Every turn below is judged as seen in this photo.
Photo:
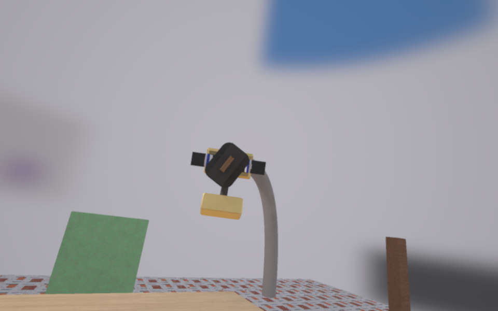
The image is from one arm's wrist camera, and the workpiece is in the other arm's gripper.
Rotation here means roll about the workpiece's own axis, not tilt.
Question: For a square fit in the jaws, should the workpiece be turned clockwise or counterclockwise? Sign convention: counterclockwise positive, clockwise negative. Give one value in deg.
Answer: 30
